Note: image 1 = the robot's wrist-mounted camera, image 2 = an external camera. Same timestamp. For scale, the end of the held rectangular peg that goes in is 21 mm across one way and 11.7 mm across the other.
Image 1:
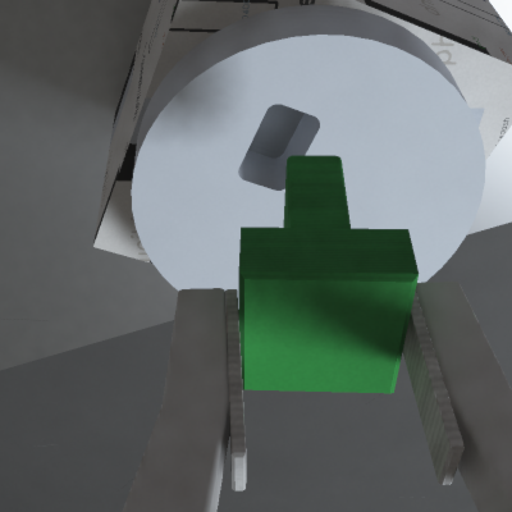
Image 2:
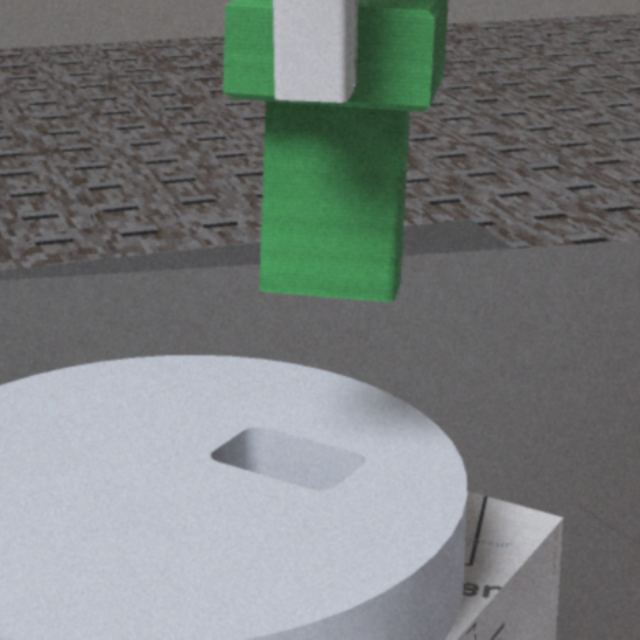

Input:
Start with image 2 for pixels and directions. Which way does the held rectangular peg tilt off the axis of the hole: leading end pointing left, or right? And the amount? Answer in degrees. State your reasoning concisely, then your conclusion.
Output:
Leading end at [331, 286]
20 mm back along its center line: [336, 160]
If it were straight, that would be at [332, 162]
The difference has a component of 4.8 px right
At about 6.57 px/mm, that's 4.8 / 6.57 = 0.7 mm
Its rear end leans asin(0.7 / 20) = 2° that way, so its leading end points left
Answer: 2° left
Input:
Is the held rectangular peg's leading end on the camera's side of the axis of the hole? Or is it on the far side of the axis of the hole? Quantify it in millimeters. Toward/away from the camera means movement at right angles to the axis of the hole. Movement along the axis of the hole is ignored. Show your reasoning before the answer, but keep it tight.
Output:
Image 2: leading end at [331, 286], hole at [287, 457]
Image 1: leading end at [311, 197], hole at [278, 149]
Let g be the gap along the axis, d the offset away from image 2's camera, and s the offset to the right in image 2
s ≈ 6.9 mm
In image 2 it looks 26.2 mm out along the axis: 0.89 g + 0.46 d - 0.01 s = 26.2
In image 1 it looks 5.7 mm across the axis (right is positive): -1.0 d = 5.7
Solving: g = 32.5 mm, d = -5.7 mm
Answer: 5.7 mm to the camera's side
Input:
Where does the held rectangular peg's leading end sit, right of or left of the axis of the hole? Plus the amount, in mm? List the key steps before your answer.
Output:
Leading end at [331, 286], hole at [287, 457]
Gap along the axis ≈ 32.5 mm
Pushed straight in, it lands at [329, 473]
Its miss has a component of 41.9 px right
Scale that way ≈ 6.07 px/mm
Offset = 41.9 / 6.07 = 6.9 mm
Answer: 6.9 mm right
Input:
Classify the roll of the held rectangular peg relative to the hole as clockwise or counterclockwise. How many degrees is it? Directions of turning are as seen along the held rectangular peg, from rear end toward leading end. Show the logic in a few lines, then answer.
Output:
Across its leading end, its midline runs from [264, 280] to [397, 291]
Matched to the hole, that would run from [274, 274] to [390, 298]
So it's rolled about 23° counterclockwise
Answer: 23° counterclockwise
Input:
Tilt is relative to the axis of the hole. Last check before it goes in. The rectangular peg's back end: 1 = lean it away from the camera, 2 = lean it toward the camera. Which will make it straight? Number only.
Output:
2
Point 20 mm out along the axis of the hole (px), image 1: [284, 193]
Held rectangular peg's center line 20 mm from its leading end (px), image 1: [315, 252]
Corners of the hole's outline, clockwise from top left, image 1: [271, 100], [324, 119], [284, 193], [234, 177]
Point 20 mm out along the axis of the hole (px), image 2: [287, 346]
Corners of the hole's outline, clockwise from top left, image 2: [203, 457], [252, 424], [372, 457], [326, 493]
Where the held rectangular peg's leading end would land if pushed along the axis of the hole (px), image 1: [297, 122]
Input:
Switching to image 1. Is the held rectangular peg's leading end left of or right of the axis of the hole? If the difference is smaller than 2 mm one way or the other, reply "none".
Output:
Right
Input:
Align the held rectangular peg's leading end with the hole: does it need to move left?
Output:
Yes
